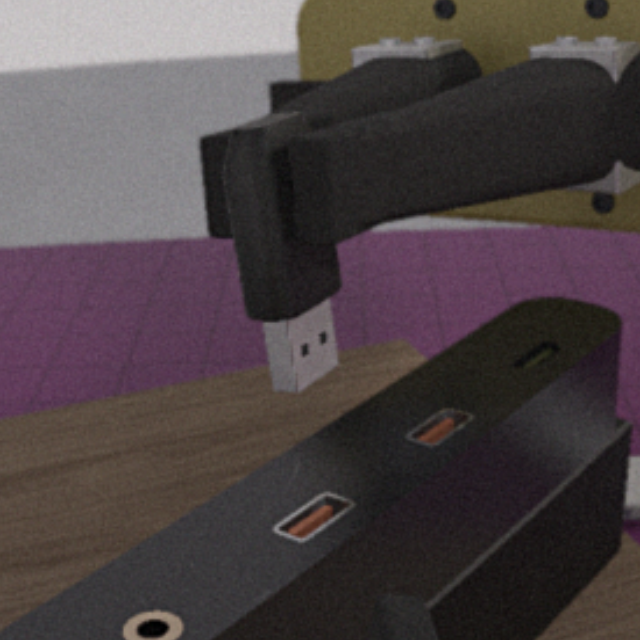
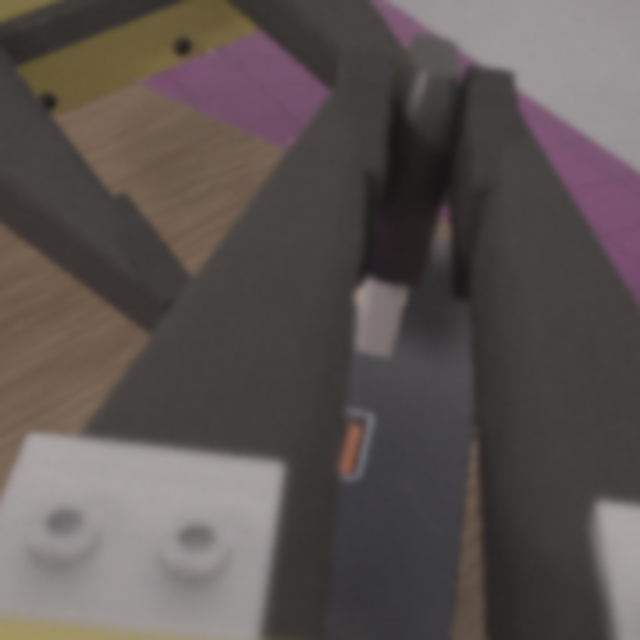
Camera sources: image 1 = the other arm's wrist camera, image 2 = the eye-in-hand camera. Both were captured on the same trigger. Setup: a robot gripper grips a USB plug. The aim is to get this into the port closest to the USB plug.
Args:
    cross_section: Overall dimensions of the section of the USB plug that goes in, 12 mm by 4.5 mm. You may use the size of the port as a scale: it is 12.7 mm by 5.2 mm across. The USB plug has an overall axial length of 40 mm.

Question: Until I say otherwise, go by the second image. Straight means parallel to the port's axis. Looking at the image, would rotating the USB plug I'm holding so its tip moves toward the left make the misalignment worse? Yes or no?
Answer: Yes

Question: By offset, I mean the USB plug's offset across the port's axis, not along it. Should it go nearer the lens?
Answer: No

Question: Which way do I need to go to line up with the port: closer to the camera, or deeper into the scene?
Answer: Deeper into the scene.

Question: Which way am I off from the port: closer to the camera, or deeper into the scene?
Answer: Closer to the camera.

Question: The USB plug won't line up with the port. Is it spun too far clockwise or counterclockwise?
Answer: It's spun 7° too far counterclockwise.

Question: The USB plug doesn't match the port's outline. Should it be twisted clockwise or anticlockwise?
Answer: clockwise

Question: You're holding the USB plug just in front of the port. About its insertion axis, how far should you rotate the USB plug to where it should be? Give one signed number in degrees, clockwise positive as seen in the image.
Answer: +7°

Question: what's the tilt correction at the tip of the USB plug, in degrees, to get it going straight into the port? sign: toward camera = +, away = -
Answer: +2°

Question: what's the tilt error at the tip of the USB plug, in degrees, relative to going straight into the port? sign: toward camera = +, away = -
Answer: -2°

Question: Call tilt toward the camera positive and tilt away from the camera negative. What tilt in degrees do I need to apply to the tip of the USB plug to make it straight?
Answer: +2°

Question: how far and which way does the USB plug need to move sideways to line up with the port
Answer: 3.0 mm left

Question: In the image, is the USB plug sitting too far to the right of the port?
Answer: Yes
